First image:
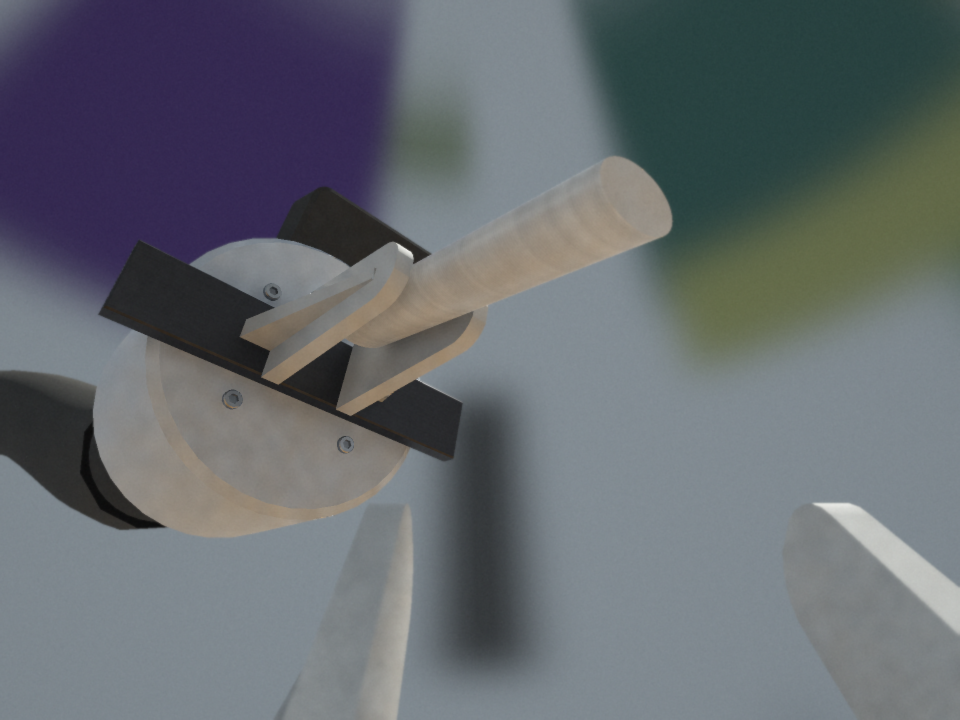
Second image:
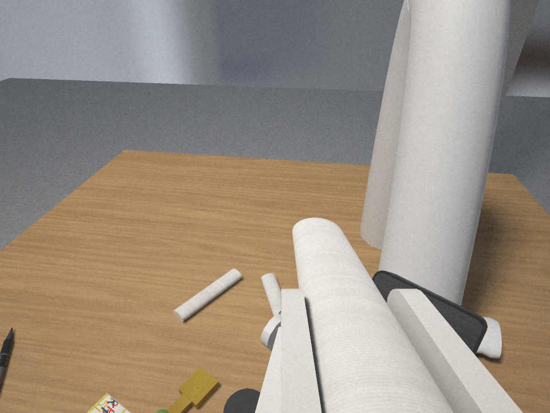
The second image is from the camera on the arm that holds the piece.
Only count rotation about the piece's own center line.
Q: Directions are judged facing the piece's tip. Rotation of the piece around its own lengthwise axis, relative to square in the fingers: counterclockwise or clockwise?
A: Counterclockwise
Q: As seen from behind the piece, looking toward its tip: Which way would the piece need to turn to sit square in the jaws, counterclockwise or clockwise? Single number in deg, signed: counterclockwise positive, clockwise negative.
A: 8
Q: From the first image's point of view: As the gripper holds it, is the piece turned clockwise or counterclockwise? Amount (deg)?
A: 8° counterclockwise
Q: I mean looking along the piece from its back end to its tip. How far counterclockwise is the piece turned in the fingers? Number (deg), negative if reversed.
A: -8
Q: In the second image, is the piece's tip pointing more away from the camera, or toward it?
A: Away
